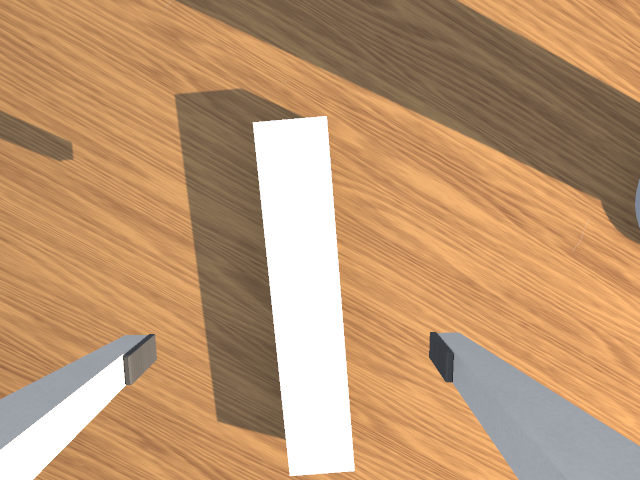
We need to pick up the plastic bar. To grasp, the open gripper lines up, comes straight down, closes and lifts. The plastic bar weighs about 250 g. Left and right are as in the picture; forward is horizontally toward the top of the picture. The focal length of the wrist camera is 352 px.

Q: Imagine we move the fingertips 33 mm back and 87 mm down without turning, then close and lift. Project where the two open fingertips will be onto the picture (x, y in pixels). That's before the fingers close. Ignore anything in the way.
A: [224, 337] and [382, 335]

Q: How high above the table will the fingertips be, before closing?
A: 25 mm

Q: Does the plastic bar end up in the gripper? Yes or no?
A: Yes

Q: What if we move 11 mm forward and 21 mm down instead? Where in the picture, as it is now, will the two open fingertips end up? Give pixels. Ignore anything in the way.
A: [178, 298] and [414, 296]

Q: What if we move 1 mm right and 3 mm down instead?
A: [162, 342] and [429, 340]
